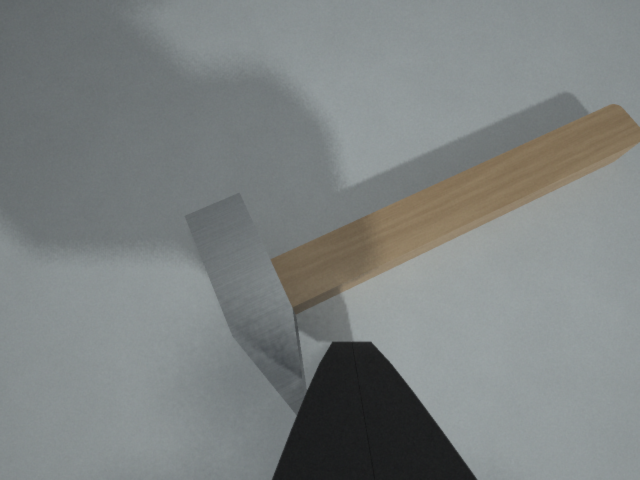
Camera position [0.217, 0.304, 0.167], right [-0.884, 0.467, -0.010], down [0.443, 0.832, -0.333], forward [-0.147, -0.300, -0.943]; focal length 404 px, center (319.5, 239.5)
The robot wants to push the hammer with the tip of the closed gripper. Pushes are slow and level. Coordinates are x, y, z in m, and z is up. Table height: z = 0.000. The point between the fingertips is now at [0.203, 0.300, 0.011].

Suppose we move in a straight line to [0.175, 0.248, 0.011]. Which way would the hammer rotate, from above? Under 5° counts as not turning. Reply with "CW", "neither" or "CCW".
CCW
